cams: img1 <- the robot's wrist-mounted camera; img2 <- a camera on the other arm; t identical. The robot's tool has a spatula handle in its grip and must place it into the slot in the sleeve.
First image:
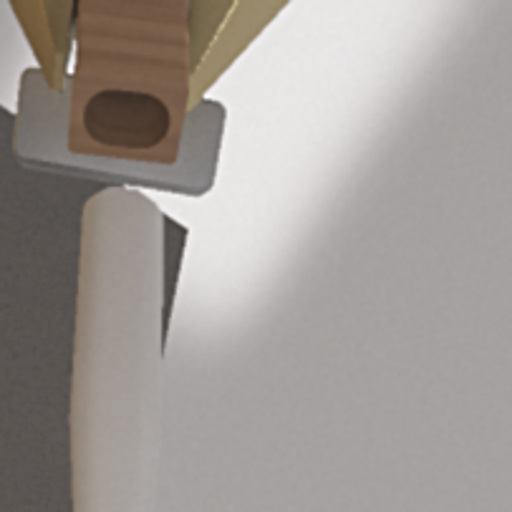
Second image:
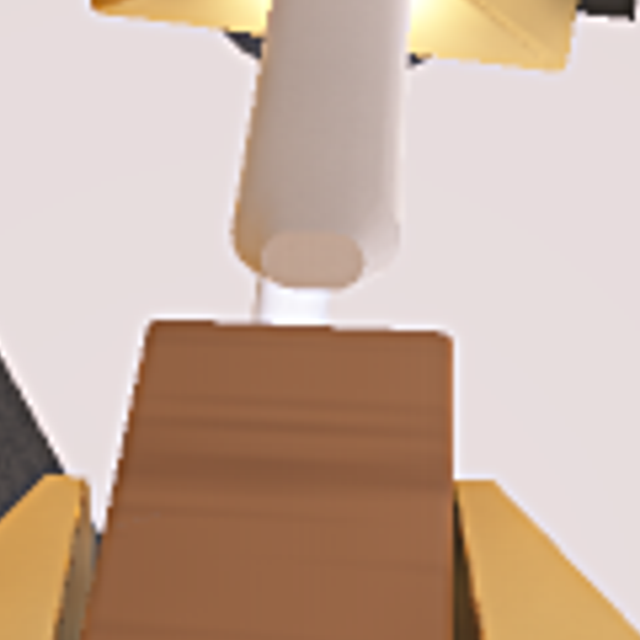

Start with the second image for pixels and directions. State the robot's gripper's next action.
It's lined up and straight, so push it straight in.
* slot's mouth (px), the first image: (126, 120)
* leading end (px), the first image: (123, 200)
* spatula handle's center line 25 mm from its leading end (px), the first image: (119, 303)
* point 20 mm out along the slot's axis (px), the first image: (124, 190)
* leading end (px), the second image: (312, 261)
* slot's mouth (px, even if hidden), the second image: (297, 423)
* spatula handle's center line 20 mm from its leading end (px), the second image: (325, 144)
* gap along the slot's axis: 23 mm
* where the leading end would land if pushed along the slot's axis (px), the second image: (295, 425)
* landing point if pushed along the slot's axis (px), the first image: (126, 119)

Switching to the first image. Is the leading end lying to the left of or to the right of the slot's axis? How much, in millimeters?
0 mm
